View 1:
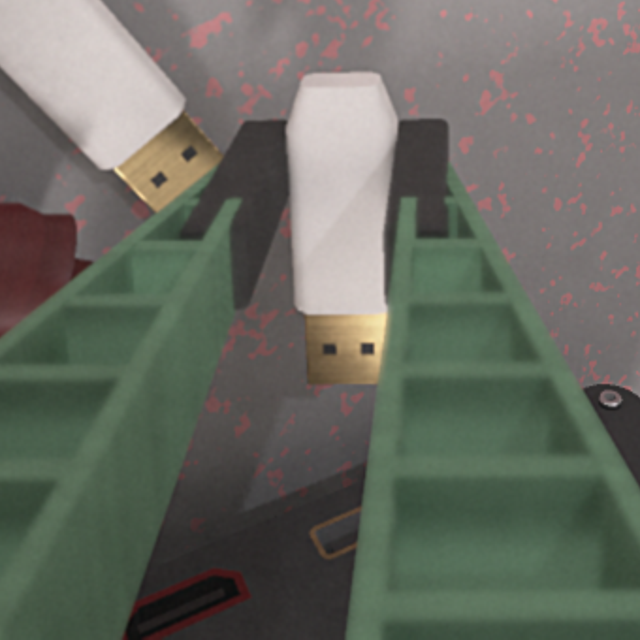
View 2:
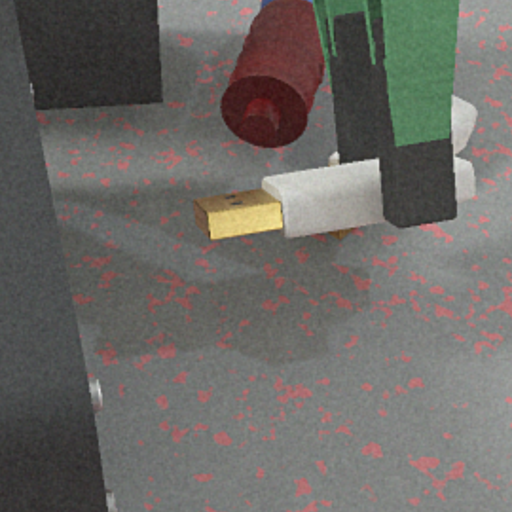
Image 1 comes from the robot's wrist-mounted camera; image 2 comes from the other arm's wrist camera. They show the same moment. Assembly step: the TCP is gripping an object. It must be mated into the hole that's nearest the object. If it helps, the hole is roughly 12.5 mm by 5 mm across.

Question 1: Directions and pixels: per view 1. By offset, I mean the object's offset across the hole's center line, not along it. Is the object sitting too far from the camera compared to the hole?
Yes

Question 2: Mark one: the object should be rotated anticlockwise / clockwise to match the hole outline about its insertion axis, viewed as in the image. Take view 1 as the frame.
anticlockwise

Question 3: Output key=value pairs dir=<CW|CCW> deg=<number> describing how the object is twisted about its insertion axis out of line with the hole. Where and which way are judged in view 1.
dir=CW deg=30

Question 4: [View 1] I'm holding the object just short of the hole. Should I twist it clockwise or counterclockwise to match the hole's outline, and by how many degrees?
Counterclockwise, 30 degrees.

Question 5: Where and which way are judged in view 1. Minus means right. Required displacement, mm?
-0.6 mm

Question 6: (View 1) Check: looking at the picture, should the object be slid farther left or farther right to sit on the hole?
Farther right

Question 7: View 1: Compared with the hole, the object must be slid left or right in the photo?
Right
